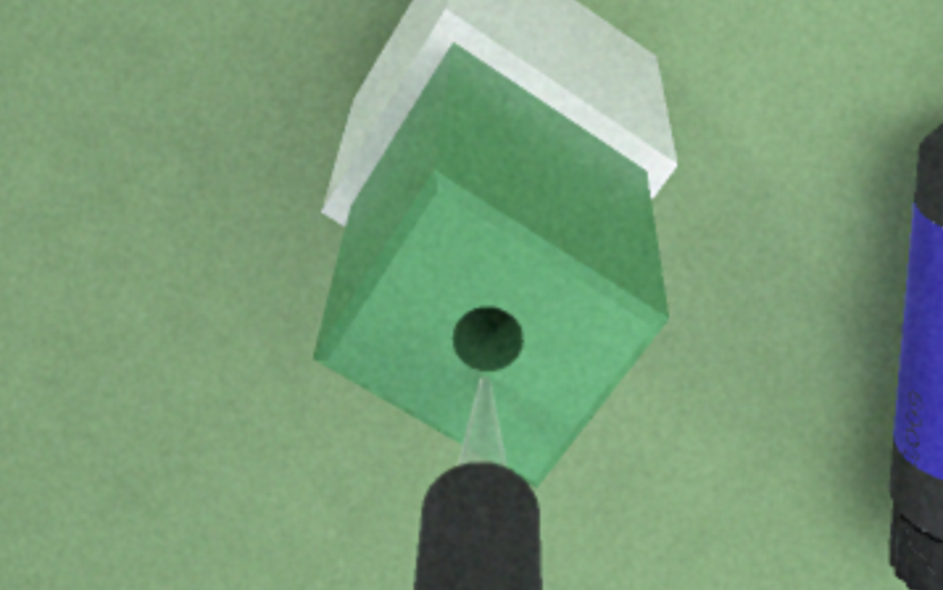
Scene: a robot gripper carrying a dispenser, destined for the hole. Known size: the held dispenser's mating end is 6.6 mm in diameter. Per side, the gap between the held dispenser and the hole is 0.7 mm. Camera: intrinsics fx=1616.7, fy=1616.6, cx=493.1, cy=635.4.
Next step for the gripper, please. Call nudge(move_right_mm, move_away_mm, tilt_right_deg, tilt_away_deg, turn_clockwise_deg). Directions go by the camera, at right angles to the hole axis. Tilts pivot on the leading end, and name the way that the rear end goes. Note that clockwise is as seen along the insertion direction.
nudge(0.1, -4.5, -1, 5, 0)
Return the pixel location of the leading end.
(485, 381)
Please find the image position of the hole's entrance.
(487, 339)
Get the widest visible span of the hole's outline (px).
71 px
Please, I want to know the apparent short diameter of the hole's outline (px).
65 px
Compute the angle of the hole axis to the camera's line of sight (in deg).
26°
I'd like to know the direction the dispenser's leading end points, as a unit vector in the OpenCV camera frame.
[0.01, -0.52, 0.85]
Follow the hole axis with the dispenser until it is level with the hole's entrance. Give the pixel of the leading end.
(485, 376)
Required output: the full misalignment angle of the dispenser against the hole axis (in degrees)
5°
